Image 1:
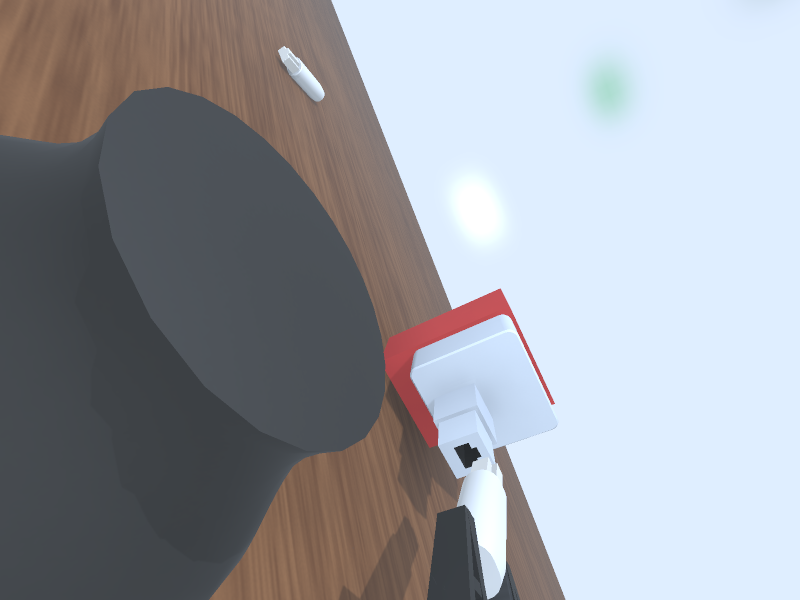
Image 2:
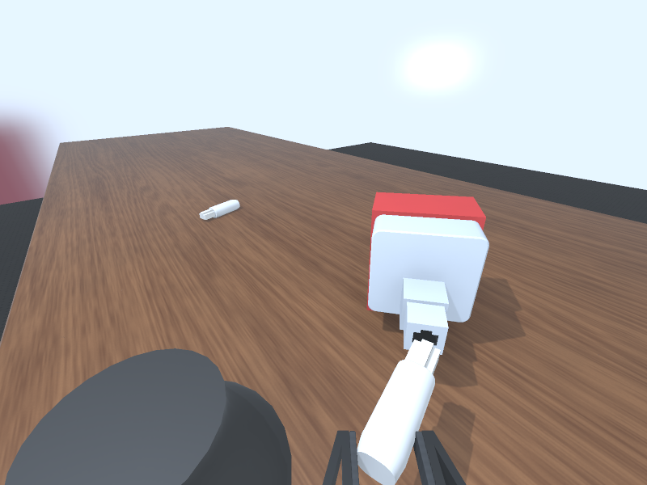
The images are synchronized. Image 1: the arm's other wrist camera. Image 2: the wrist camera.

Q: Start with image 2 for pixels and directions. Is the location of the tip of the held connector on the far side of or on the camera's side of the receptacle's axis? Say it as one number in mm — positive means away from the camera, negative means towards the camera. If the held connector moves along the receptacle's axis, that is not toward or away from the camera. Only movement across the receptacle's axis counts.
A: -8.5
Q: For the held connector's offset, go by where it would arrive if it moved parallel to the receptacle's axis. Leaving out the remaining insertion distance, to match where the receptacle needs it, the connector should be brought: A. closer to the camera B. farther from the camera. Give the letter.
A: B
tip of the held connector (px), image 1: (486, 473)
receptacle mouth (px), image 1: (466, 455)
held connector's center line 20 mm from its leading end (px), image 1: (483, 499)
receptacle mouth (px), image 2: (425, 338)
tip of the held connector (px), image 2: (426, 349)
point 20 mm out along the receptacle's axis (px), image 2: (428, 372)
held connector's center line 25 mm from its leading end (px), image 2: (407, 393)
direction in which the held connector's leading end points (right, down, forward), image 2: [0.54, -0.41, 0.73]
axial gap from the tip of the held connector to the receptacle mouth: 14.9 mm
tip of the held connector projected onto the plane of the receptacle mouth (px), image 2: (424, 326)
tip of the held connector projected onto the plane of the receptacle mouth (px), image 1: (483, 447)
